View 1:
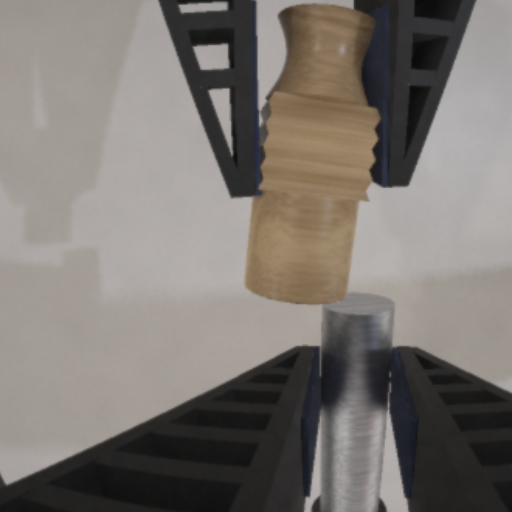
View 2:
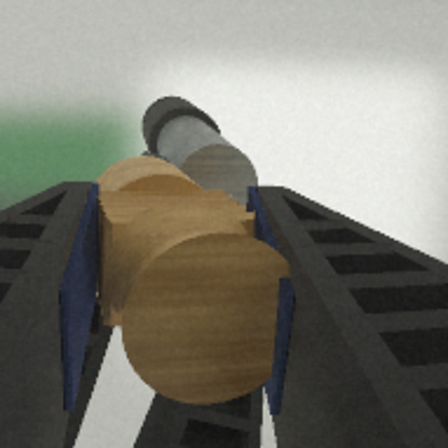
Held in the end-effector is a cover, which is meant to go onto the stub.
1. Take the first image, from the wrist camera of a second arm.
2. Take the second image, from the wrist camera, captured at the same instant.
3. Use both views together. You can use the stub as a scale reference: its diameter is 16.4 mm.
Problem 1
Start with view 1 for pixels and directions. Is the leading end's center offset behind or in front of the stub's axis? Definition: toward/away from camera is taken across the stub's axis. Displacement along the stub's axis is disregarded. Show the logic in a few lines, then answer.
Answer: View 1: leading end at (295, 289), stub at (358, 302)
View 2: leading end at (141, 211), stub at (217, 185)
Let g be the gap along the axis, d the offset away from view 1's camera, and s the offset to the right in view 1
s ≈ -13.5 mm
In view 1 it looks 2.3 mm out along the axis: 0.95 g + 0.3 d + 0.02 s = 2.3
In view 2 it looks -14.2 mm across the axis (right is positive): 0.8 d + 0.59 s = -14.2
Solving: g = 5.2 mm, d = -7.8 mm
Answer: In front
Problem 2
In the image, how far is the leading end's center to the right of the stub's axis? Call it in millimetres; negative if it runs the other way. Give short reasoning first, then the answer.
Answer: Leading end at (295, 289), stub at (358, 302)
Gap along the axis ≈ 5.1 mm
Pushed straight on, it lands at (295, 313)
Its miss has a component of 62.8 px to the left
Scale that way ≈ 4.65 px/mm
Offset = 62.8 / 4.65 = 13.5 mm
Answer: -13.5
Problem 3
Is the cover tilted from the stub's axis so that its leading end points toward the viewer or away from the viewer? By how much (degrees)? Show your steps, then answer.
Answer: Leading end at (295, 289)
50 mm back along its center line: (326, 44)
If it were straight, that would be at (298, 41)
The difference has a component of 2.0 px away from the viewer
At about 1.36 px/mm, that's 2.0 / 1.36 = 1.5 mm
Its tail end leans asin(1.5 / 50) = 2° that way, so its leading end points toward the viewer
Answer: 2 degrees toward
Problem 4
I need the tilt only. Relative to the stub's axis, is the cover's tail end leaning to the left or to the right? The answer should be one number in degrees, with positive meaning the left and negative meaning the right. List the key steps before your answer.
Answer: Leading end at (295, 289)
50 mm back along its center line: (326, 44)
If it were straight, that would be at (298, 41)
The difference has a component of 27.8 px to the right
At about 5.06 px/mm, that's 27.8 / 5.06 = 5.5 mm
Its tail end leans asin(5.5 / 50) = 6° that way, so its leading end points to the left
Answer: -6
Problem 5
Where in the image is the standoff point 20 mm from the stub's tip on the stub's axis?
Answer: (361, 213)
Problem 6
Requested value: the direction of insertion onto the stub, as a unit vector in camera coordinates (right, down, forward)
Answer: [-0.02, 0.98, 0.22]
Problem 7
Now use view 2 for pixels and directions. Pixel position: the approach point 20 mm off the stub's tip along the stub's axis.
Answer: (234, 208)
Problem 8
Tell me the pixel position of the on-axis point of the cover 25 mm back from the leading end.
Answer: (165, 248)
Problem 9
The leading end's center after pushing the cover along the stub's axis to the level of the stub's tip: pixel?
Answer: (140, 205)
